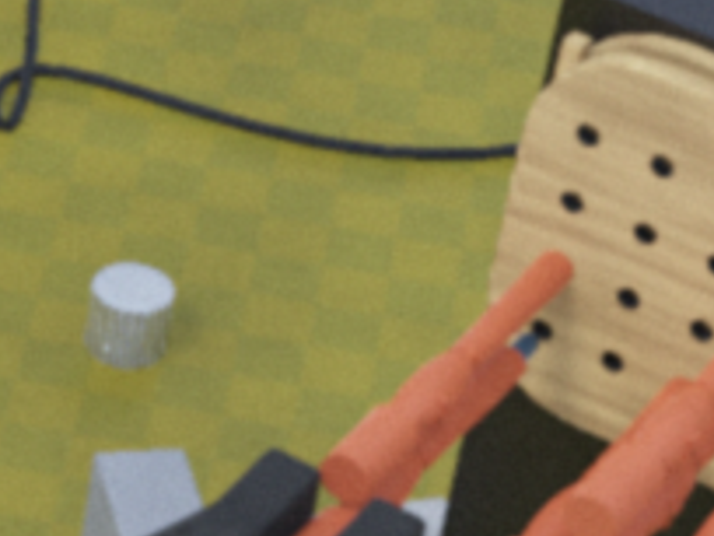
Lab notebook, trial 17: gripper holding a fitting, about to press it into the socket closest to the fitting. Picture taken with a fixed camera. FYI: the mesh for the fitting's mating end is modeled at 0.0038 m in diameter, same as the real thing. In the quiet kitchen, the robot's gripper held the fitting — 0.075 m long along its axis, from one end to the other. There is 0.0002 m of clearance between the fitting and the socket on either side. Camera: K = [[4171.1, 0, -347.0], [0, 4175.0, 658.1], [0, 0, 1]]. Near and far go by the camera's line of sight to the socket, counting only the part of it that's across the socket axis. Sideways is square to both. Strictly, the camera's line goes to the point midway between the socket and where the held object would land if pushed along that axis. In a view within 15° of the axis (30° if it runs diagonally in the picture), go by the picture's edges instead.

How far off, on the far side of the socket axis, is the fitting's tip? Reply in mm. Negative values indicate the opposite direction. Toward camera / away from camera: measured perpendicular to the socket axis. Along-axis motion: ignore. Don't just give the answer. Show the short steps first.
Tip at [529, 341], socket at [541, 330]
Gap along the axis ≈ 9.0 mm
Pushed straight in, it lands at [556, 315]
Its miss has a component of 20.9 px closer to the camera
Scale that way ≈ 4.83 px/mm
Offset = 20.9 / 4.83 = 4.3 mm
Answer: -4.3

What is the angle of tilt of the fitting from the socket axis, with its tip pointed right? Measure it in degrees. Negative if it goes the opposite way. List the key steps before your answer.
Tip at [529, 341]
30 mm back along its center line: [437, 434]
If it were straight, that would be at [438, 434]
The difference has a component of 0.3 px left
At about 6.5 px/mm, that's 0.3 / 6.5 = 0.0 mm
Its tail end leans asin(0.0 / 30) = 0° that way
Answer: 0
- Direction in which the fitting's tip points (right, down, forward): [0.60, -0.52, 0.61]
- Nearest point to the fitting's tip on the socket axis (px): [515, 357]
